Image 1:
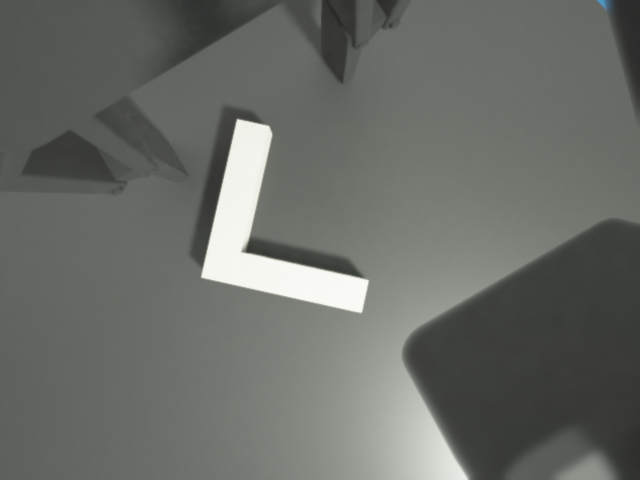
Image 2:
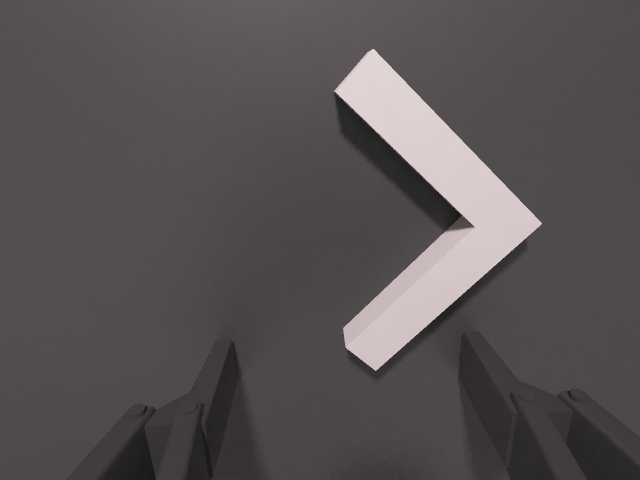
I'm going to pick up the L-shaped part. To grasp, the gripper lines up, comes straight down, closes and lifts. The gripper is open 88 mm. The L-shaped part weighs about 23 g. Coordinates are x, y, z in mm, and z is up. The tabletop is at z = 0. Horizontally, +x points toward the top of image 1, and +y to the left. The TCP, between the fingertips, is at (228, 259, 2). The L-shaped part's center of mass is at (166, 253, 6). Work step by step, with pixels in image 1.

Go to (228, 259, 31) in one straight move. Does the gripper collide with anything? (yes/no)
Path of the gripper's tip: (255, 112) to (244, 89)
Height above the table: 2 mm to 31 mm
Nothing is in the way.
Answer: no
